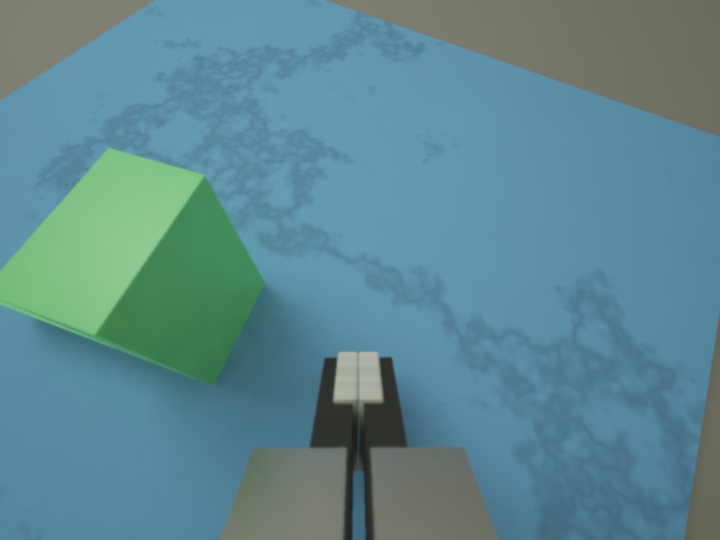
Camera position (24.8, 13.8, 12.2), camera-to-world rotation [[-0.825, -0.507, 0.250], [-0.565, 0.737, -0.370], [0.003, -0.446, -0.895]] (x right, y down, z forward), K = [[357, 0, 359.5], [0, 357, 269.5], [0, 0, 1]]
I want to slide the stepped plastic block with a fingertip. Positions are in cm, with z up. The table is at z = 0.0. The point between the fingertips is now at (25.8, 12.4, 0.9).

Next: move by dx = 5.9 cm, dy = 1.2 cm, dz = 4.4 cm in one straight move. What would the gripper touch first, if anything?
The stepped plastic block

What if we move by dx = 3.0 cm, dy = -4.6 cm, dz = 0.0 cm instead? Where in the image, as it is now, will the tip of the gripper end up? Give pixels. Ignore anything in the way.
(363, 231)

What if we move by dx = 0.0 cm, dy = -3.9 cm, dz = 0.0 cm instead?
(422, 288)
